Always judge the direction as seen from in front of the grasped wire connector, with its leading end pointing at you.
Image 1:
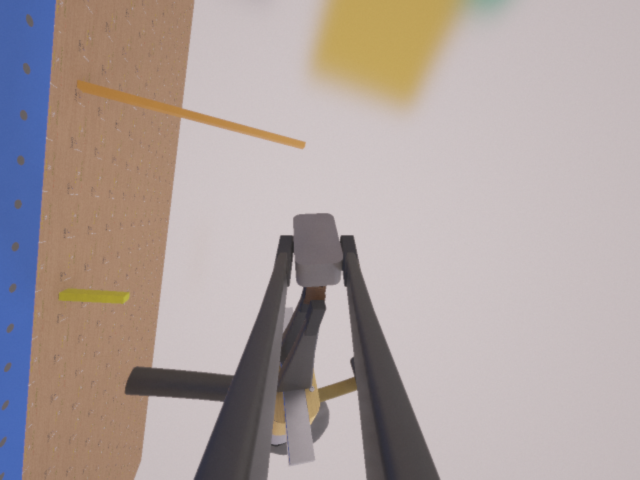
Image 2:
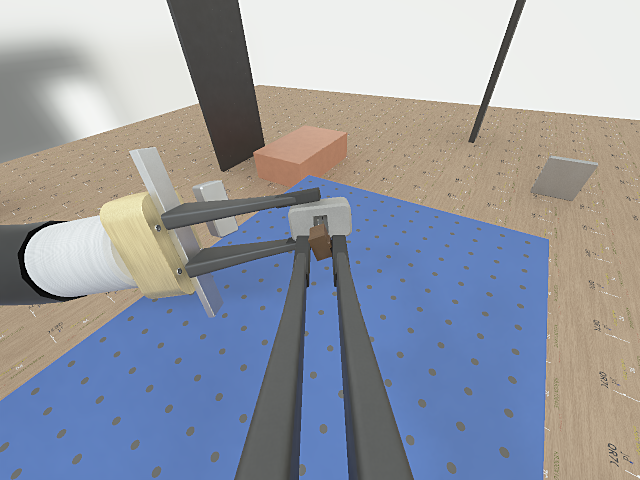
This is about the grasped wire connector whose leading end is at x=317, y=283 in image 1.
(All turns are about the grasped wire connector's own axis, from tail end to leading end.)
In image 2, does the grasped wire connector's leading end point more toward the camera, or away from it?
Away
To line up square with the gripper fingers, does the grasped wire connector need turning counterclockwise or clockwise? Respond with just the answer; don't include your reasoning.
Counterclockwise
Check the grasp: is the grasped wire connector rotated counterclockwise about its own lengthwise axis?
No
